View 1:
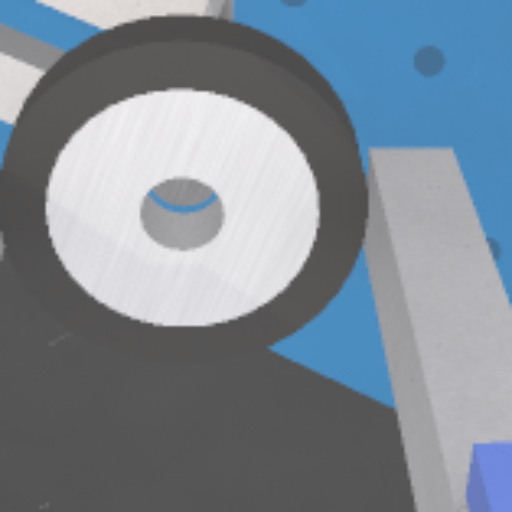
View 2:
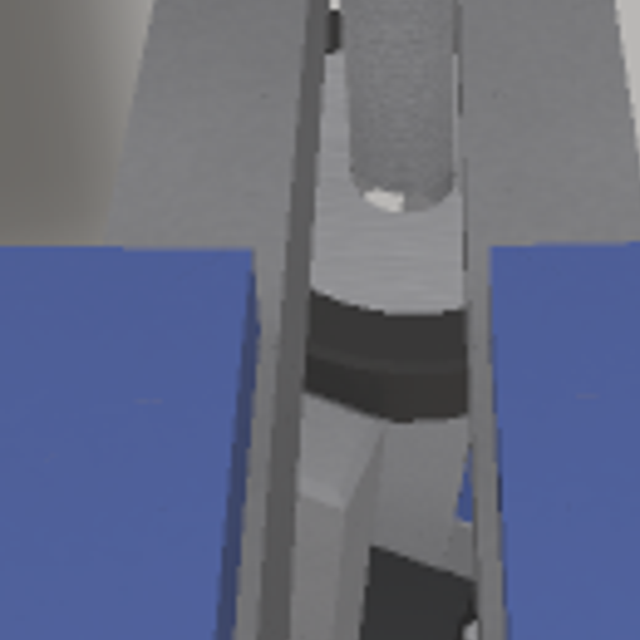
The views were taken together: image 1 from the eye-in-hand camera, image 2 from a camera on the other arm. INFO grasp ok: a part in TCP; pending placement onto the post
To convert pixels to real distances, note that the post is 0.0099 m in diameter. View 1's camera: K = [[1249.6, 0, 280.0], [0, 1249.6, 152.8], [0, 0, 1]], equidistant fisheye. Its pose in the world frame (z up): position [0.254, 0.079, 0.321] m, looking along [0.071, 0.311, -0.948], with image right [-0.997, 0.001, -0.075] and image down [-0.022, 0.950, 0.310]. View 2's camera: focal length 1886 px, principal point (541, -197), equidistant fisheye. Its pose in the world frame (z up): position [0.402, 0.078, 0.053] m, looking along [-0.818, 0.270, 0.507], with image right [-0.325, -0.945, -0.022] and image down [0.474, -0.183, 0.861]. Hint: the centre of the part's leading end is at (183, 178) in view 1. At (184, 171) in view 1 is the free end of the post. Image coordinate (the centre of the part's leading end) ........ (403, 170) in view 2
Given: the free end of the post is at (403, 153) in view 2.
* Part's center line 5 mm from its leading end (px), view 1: (182, 197)
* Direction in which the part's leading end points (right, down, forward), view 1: [-0.05, -0.46, 0.89]
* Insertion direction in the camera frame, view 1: [-0.06, -0.36, 0.93]
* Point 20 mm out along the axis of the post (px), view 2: (408, 280)
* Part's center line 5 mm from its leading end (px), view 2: (399, 202)
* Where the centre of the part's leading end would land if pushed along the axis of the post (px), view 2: (402, 153)
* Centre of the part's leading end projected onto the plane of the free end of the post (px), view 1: (184, 171)

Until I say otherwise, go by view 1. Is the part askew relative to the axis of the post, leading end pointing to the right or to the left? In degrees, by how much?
Right, 0.1°

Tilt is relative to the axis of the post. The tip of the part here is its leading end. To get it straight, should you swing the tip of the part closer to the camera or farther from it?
farther

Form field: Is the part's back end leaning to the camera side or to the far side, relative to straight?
The back end leans 6.3° to the far side.
